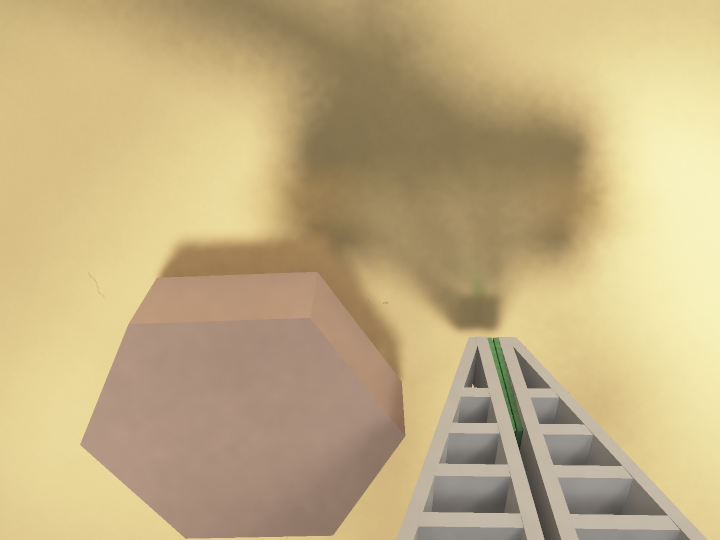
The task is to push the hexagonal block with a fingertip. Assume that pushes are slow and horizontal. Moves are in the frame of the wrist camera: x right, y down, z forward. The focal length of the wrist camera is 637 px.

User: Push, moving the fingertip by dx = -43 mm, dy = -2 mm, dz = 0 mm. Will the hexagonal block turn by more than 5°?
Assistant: Yes

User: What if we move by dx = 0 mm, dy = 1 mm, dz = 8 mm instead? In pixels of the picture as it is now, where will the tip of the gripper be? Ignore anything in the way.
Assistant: [483, 356]

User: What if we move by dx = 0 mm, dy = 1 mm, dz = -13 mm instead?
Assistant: [503, 368]
